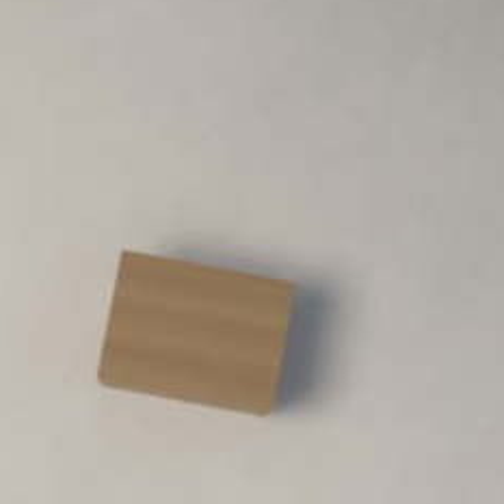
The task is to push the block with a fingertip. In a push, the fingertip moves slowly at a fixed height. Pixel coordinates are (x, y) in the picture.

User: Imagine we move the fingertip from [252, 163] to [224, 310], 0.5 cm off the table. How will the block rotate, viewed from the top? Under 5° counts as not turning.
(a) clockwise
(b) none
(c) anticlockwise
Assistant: a
